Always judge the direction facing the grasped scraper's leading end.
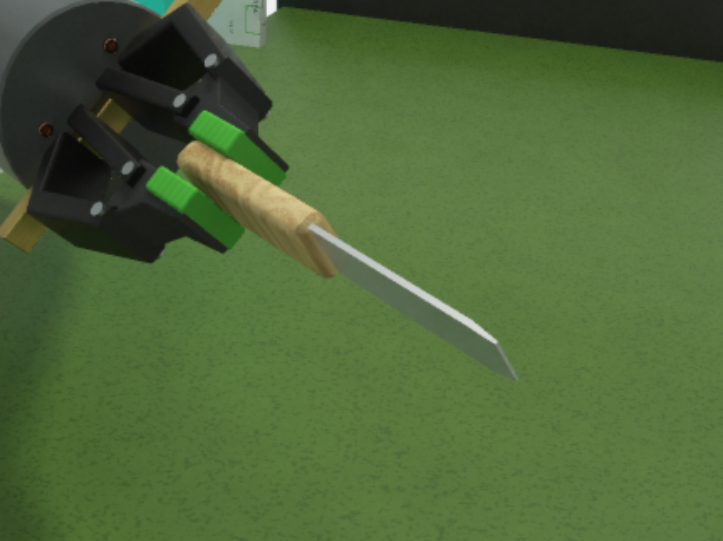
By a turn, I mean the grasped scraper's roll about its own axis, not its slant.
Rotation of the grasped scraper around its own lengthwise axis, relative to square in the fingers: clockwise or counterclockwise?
clockwise
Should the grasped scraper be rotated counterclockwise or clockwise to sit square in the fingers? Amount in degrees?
10 degrees counterclockwise
